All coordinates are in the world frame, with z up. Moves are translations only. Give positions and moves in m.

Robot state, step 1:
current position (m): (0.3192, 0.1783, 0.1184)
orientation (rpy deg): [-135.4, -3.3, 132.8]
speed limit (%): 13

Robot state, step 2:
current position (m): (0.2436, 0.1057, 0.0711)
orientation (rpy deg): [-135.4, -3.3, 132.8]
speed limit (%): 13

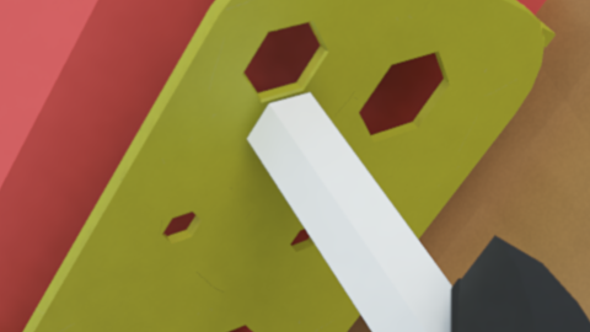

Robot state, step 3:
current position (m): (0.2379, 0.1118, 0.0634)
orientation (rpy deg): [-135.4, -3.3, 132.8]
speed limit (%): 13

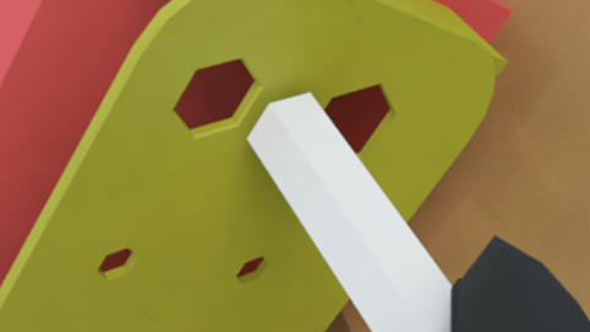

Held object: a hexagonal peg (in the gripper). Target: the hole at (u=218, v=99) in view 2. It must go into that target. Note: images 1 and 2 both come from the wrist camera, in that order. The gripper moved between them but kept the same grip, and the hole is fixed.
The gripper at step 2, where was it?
(0.2436, 0.1057, 0.0711)
